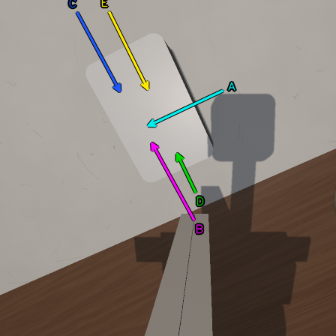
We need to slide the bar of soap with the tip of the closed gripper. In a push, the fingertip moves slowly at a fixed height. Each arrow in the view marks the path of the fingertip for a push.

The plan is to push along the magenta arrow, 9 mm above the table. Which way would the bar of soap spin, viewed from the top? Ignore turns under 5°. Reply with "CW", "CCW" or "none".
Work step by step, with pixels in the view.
The push goes from (193, 219) to (152, 143).
In the view, it goes mostly up.
The center of mass is at (157, 113).
The push's line passes left of the center of mass.
Pushing up, left of the center of mass, turns it clockwise.
Answer: CW
